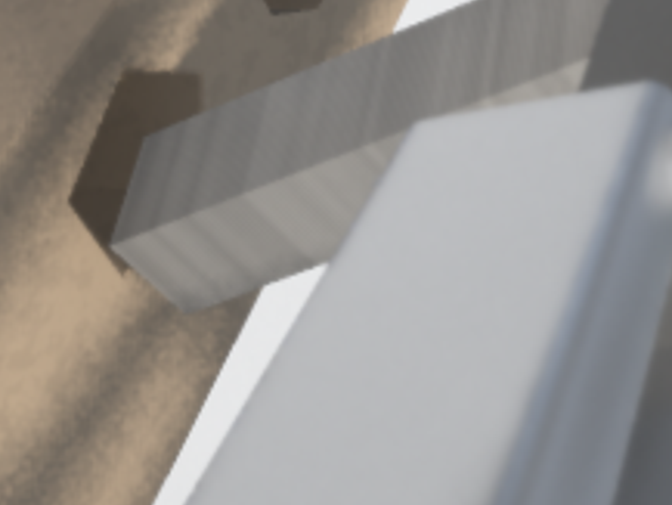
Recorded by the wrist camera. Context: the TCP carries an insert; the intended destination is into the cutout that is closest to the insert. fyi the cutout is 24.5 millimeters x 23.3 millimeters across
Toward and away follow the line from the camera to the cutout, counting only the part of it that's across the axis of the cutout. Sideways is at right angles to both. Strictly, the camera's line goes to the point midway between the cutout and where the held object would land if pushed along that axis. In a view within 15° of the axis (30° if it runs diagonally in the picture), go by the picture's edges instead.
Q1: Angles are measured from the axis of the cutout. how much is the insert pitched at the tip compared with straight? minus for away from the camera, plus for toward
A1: -16.3°
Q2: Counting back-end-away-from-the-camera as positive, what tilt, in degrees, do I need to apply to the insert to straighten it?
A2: 16.3 degrees
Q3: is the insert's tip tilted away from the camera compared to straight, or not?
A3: yes
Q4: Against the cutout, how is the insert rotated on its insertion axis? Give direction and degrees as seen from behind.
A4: Clockwise 5.6°
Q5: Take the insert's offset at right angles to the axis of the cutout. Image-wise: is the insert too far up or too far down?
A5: Too far down
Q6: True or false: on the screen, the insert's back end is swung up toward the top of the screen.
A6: True
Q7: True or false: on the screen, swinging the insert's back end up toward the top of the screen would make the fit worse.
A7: True
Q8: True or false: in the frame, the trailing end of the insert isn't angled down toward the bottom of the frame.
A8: True
